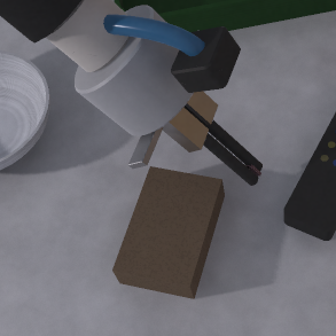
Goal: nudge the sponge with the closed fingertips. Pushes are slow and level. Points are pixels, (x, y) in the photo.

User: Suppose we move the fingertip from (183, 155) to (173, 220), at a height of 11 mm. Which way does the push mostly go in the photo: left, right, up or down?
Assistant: down

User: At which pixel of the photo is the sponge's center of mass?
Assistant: (171, 230)

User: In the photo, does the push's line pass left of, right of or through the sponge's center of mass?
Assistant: Through it

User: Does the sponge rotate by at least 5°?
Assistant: No.
